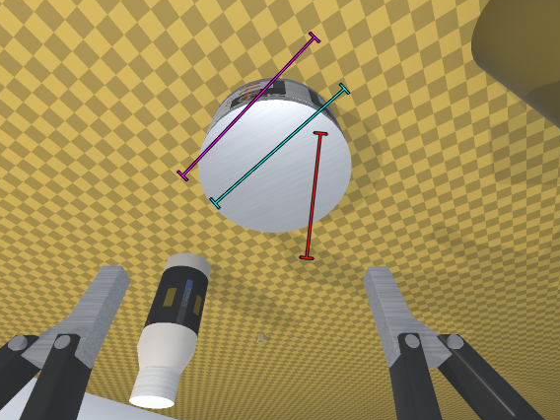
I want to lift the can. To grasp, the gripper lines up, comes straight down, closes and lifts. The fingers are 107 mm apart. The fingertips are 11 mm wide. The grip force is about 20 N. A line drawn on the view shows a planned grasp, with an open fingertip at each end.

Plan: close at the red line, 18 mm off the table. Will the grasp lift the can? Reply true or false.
false
